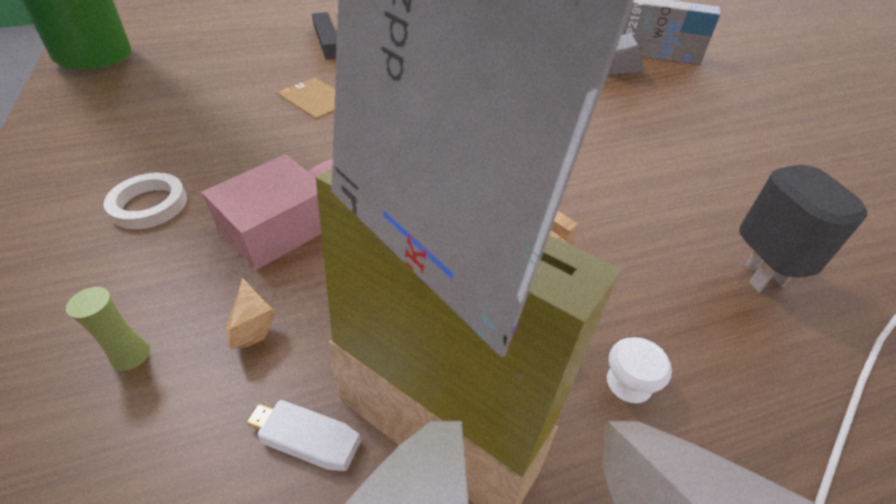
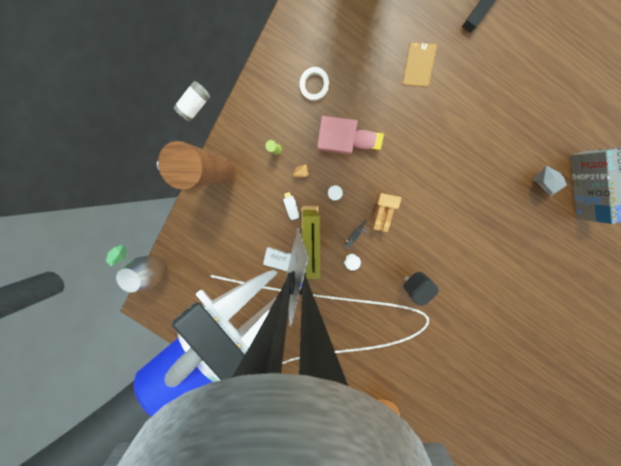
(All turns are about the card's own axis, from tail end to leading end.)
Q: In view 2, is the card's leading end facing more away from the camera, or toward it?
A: away

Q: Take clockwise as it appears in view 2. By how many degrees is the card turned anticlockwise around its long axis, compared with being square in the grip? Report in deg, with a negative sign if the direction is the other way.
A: -14
